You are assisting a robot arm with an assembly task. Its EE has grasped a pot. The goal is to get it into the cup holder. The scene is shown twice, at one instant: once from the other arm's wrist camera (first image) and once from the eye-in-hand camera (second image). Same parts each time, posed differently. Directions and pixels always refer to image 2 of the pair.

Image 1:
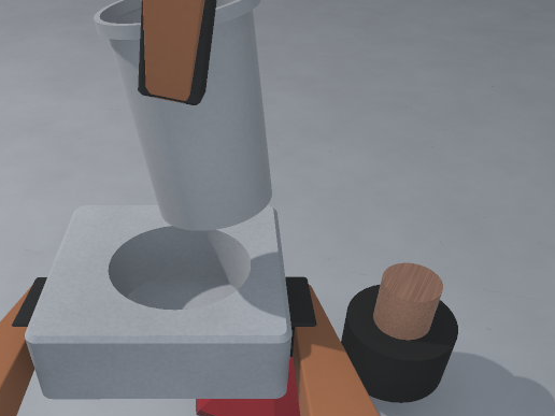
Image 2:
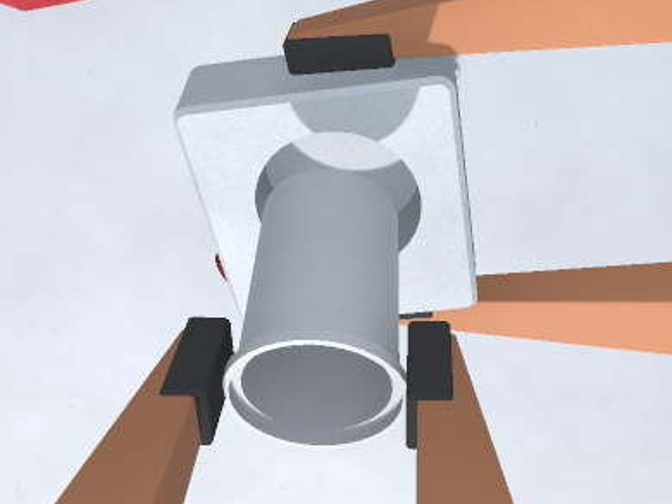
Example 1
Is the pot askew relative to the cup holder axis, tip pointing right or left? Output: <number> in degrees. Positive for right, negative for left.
-2

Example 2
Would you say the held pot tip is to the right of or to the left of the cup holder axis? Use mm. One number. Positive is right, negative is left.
-1.0
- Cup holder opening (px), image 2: (338, 206)
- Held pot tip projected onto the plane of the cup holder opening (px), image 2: (337, 167)

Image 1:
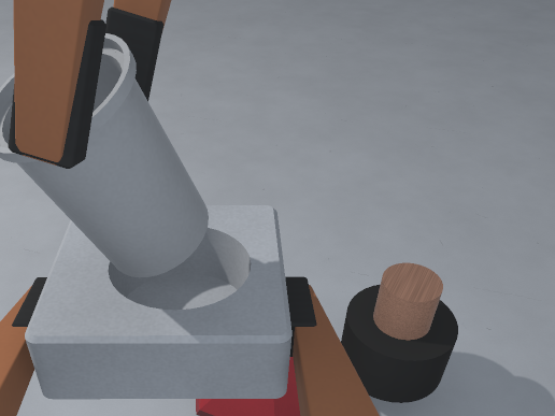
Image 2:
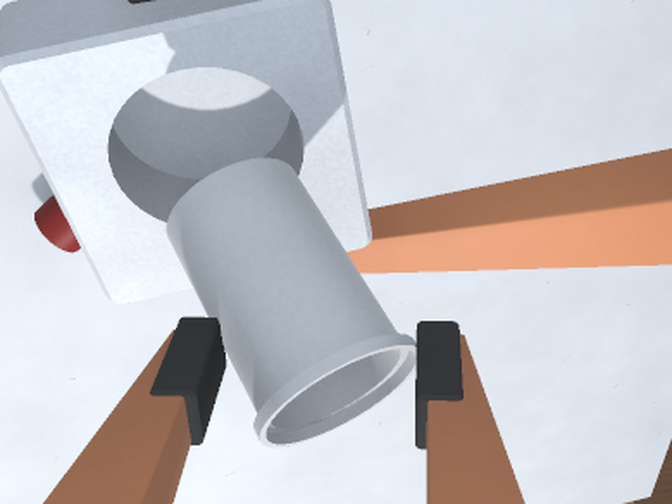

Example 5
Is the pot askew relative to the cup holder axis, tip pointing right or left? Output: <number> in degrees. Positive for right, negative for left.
-18

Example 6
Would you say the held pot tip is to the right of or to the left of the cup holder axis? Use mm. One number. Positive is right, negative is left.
+2.6
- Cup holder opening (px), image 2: (208, 154)
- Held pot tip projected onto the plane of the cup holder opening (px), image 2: (227, 170)

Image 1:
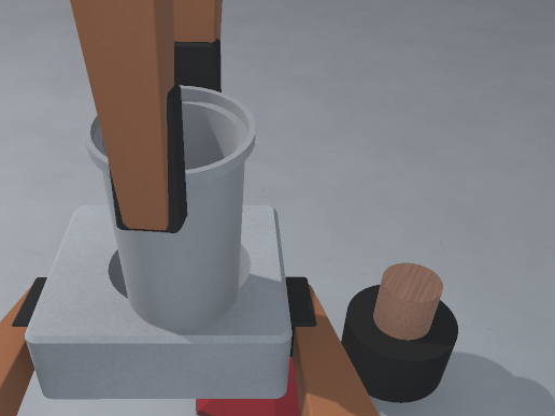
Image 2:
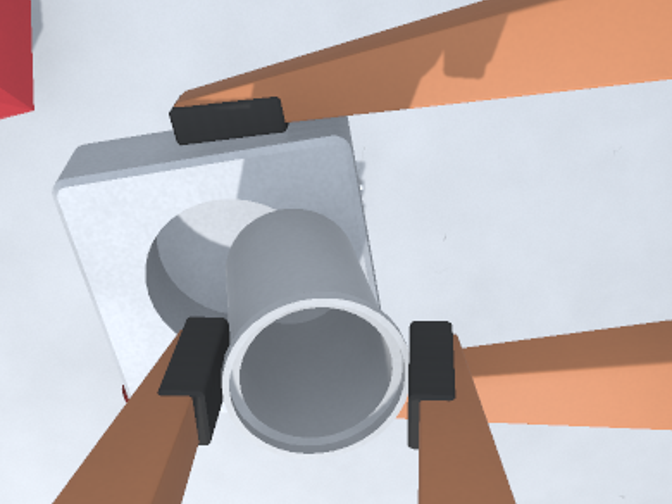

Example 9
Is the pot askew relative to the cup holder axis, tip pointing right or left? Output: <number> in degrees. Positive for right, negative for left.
-7

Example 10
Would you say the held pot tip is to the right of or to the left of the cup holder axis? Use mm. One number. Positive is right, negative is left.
+9.5
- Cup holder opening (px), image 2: (235, 281)
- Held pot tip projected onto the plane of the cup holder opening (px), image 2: (291, 265)

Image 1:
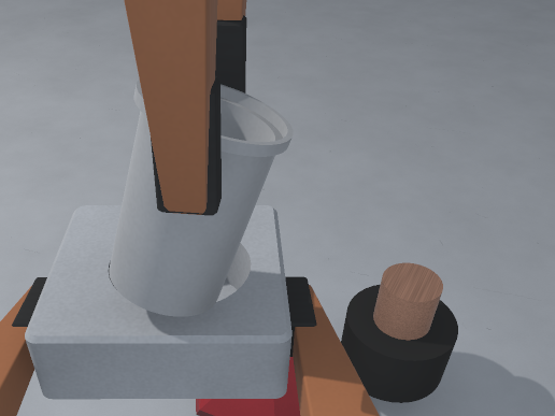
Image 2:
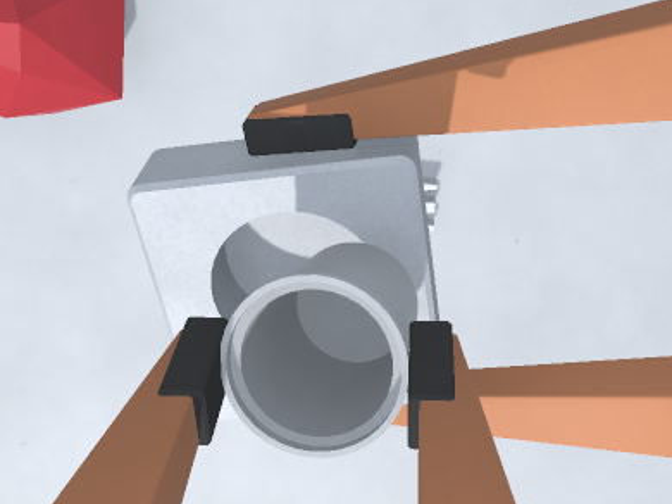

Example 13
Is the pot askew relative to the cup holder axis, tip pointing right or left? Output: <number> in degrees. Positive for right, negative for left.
+8

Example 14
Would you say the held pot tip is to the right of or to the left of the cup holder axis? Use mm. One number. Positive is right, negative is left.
+10.6
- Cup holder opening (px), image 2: (297, 290)
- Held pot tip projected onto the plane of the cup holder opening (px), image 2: (356, 294)

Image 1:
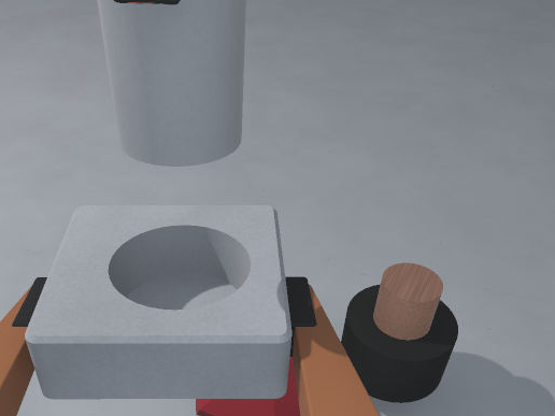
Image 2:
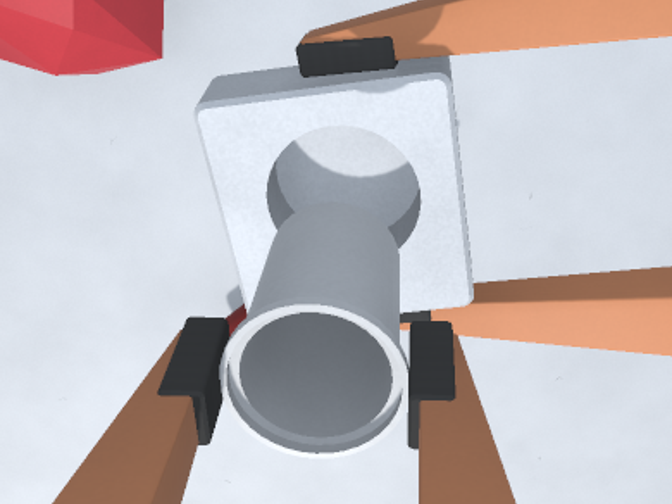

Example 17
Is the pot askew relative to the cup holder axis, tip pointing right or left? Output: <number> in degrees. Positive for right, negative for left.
0

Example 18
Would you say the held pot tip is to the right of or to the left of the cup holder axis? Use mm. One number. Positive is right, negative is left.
+0.3
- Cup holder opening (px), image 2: (343, 200)
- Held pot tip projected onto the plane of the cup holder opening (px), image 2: (346, 191)

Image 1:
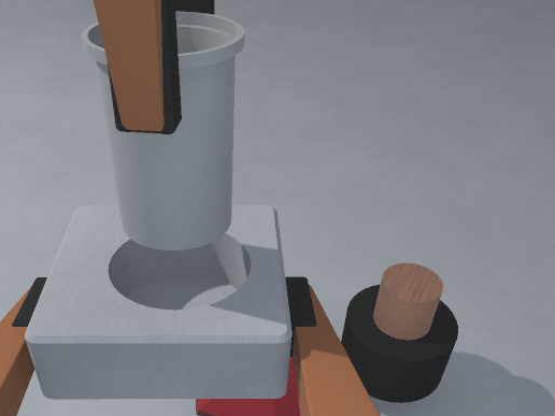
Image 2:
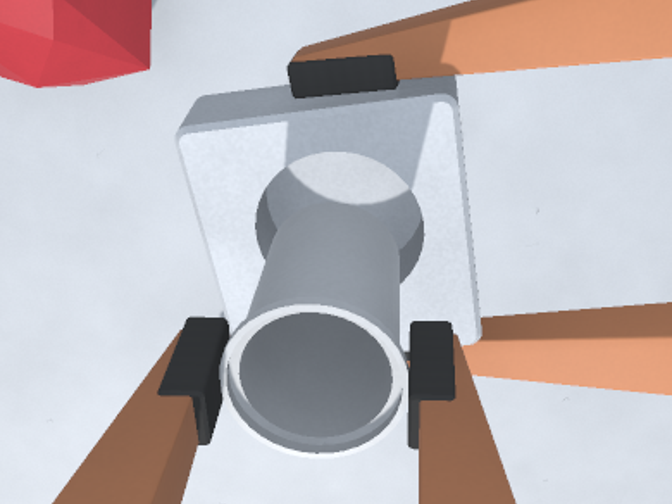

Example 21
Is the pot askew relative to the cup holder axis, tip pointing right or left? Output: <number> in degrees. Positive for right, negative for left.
0

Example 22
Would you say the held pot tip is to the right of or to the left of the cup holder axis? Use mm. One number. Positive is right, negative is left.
0.0
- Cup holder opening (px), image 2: (339, 232)
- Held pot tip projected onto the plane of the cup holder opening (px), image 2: (339, 232)
